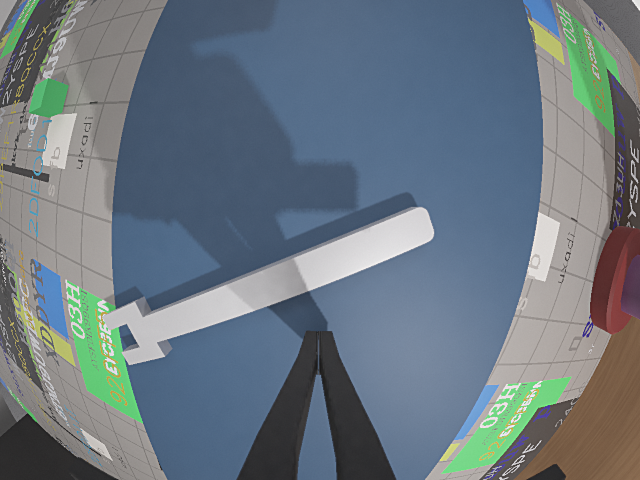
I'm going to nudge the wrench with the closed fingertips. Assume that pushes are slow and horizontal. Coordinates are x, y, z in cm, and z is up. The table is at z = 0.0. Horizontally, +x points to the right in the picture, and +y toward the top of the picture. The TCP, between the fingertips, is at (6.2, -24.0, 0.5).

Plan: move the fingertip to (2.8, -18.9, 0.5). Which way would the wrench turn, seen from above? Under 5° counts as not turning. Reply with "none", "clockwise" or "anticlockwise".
anticlockwise

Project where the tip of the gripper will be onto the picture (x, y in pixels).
(238, 230)
